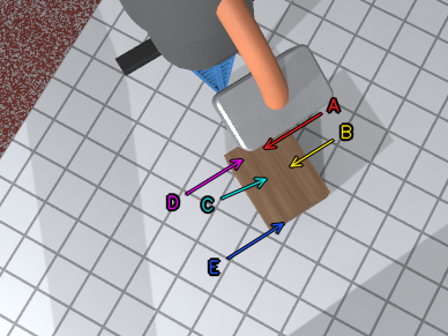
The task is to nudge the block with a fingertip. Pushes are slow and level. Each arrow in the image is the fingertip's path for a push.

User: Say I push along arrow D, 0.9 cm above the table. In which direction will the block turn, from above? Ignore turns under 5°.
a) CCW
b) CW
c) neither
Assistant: b
